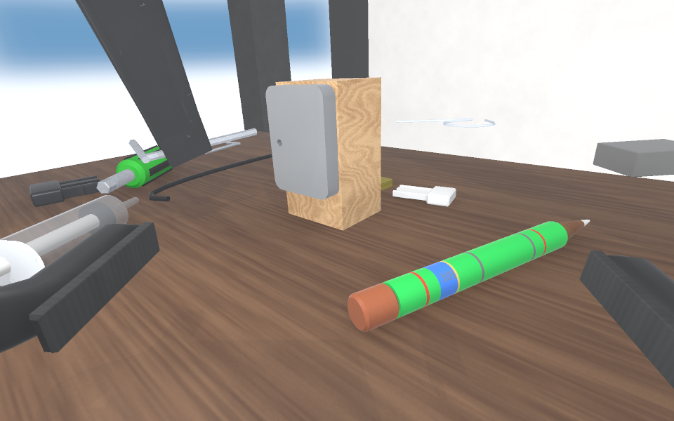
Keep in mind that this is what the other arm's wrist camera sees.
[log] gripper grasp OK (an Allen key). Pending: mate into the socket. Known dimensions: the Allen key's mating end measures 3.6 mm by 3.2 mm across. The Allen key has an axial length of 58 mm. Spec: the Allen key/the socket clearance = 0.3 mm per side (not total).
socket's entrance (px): [279, 143]
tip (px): [255, 131]
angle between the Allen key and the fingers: 78 degrees
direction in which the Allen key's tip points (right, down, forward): [0.78, -0.34, 0.53]
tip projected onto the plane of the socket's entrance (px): [271, 128]
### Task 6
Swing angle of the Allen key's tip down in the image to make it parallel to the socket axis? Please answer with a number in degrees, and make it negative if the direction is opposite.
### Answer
3
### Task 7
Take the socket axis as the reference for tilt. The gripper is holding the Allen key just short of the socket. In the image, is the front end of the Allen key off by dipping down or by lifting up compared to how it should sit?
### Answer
up
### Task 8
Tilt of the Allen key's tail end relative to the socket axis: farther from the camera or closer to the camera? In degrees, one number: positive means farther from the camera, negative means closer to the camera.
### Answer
12
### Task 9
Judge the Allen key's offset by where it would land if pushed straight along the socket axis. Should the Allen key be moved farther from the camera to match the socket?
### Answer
No
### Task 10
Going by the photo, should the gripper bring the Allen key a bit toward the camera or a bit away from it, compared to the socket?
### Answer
A bit toward the camera, 4.0 mm.
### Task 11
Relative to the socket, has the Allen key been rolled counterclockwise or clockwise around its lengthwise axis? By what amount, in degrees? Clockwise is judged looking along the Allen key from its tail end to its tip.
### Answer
Unclear from this view: probably between 60 degrees clockwise and 4 degrees clockwise. I'd look again from closer, or from another side.
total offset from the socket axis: 0.96 cm
